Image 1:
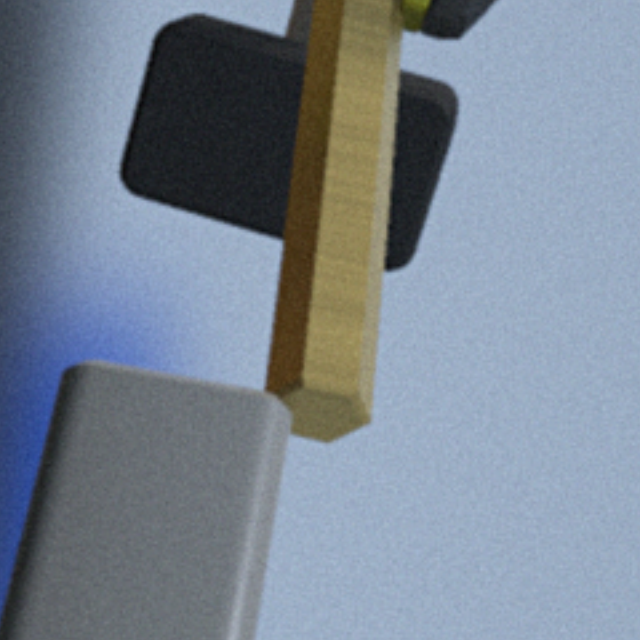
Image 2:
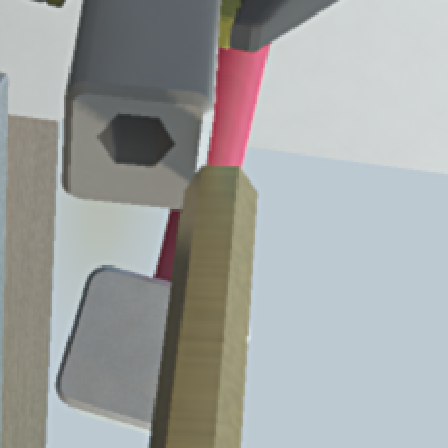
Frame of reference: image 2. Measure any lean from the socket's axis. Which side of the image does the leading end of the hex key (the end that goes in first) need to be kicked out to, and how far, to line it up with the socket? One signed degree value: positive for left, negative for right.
2°
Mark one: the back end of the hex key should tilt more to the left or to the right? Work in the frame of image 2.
right
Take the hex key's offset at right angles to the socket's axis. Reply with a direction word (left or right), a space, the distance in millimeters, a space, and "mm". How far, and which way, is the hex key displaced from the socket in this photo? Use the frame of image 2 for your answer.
right 10 mm
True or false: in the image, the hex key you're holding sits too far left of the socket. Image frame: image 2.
False
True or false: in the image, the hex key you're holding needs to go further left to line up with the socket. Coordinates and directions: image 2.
True
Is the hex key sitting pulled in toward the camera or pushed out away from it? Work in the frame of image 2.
Pushed out away from the camera, 4 mm.
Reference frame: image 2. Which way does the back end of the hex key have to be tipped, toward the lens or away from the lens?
Away from the lens
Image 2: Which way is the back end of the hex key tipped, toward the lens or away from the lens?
Toward the lens
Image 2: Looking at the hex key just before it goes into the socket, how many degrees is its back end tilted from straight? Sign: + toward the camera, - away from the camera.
+8°
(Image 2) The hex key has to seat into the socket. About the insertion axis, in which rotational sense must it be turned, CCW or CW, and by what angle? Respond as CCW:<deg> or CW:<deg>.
CW:8
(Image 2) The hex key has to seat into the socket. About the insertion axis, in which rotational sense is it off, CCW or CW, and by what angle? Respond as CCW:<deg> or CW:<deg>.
CCW:8
